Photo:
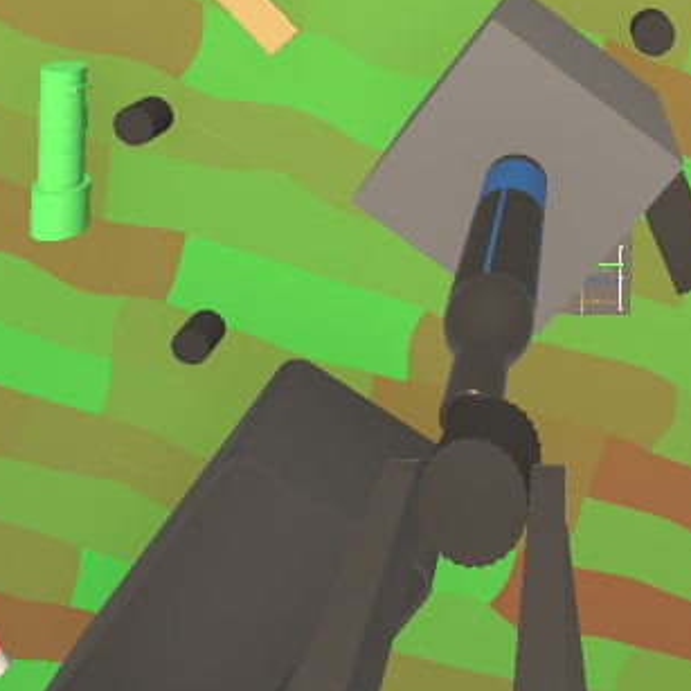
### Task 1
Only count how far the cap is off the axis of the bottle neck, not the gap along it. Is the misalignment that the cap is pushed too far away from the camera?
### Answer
No
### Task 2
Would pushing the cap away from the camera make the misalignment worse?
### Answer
No
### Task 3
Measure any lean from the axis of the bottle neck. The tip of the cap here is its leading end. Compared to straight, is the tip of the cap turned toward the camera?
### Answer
No
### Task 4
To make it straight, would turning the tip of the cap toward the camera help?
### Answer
Yes
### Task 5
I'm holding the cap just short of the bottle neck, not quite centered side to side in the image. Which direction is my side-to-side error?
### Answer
Rightward.
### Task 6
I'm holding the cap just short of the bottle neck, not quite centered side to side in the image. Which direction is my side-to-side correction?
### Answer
Leftward.
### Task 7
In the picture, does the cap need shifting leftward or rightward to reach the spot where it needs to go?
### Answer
It needs shifting leftward.
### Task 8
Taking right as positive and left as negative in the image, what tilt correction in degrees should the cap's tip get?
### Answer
-9°
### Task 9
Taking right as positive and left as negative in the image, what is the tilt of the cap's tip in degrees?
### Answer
9°
